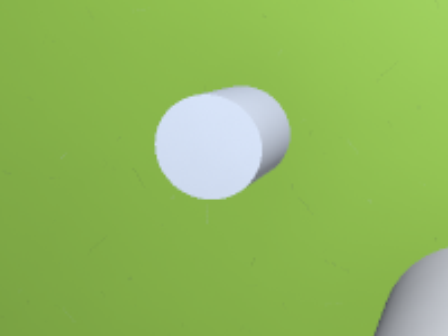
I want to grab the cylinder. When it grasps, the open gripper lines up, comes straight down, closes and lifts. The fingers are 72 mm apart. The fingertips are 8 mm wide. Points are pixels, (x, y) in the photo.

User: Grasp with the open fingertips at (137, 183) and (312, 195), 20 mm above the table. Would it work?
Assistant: No.
